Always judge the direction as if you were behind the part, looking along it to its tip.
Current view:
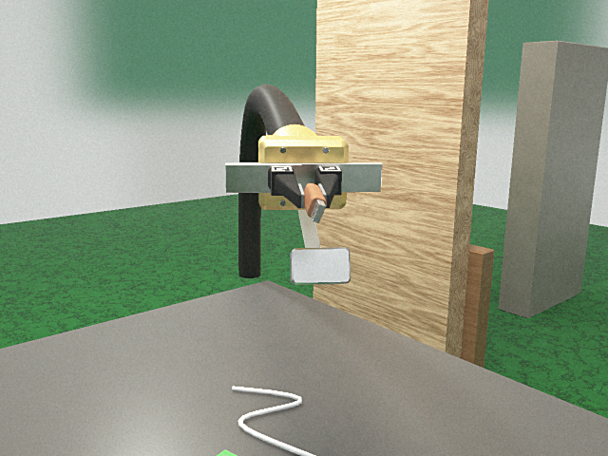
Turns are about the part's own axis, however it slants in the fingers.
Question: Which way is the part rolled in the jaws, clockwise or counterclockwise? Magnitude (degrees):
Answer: counterclockwise, 20°
